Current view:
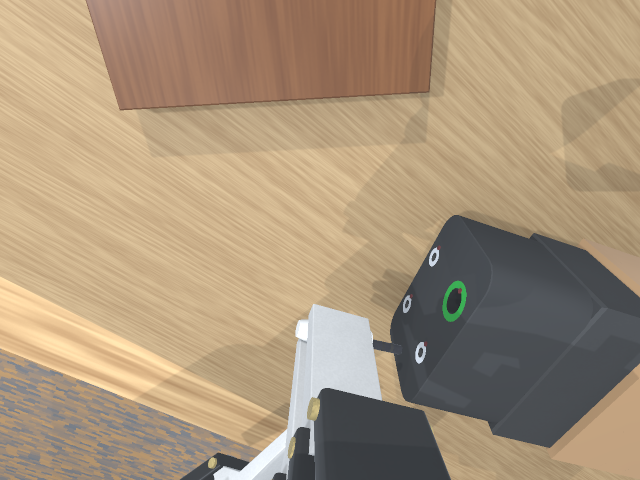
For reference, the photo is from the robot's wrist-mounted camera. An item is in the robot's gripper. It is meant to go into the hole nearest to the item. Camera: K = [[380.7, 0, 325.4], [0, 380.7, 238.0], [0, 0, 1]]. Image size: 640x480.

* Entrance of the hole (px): (420, 352)
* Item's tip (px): (401, 350)
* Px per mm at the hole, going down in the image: 2.6
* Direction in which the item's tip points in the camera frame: [0.94, 0.25, 0.21]

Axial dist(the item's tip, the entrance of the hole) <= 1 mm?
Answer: No
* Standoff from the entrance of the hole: 9.4 mm
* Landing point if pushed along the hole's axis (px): (423, 356)

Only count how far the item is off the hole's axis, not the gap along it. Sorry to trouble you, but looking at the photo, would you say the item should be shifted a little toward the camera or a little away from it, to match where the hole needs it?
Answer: away

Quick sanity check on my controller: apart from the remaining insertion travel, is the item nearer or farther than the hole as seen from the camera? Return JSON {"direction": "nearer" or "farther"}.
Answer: {"direction": "nearer"}

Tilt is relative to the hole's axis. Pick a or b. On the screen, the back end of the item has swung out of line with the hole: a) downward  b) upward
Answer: a

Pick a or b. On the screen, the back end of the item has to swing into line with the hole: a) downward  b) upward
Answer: b
